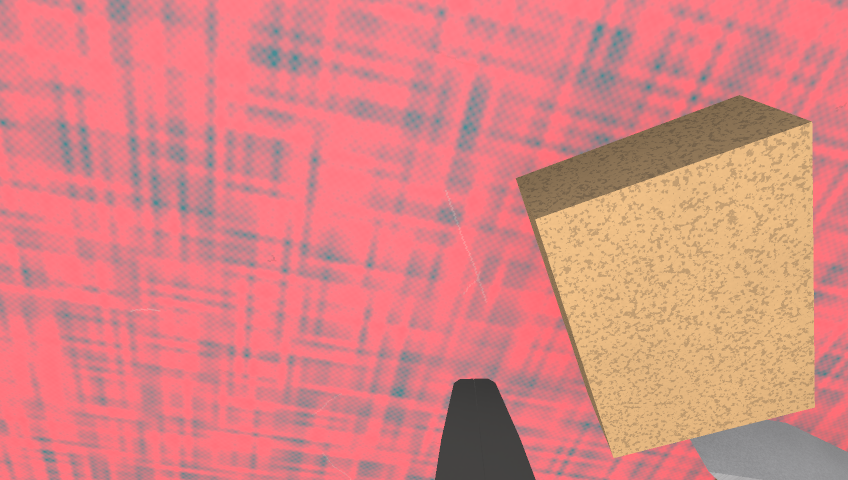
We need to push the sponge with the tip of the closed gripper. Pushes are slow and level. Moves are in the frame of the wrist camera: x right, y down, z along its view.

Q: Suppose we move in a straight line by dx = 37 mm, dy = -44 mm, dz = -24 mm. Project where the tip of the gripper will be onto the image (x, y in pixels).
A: (631, 236)

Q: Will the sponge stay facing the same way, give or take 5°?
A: No.
